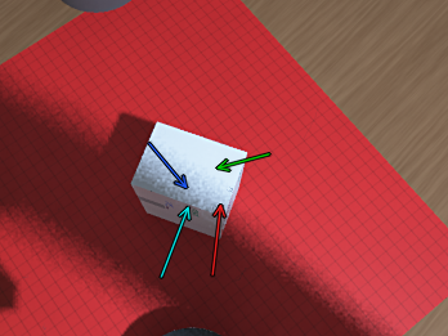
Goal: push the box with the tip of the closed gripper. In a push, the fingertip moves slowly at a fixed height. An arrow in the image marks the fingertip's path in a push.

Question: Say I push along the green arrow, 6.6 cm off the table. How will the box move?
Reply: It slides along with almost no turn.

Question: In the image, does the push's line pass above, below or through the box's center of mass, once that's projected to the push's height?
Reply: Through it

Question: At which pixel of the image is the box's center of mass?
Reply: [191, 185]

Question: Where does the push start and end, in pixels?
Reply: From [269, 154] to [217, 167]
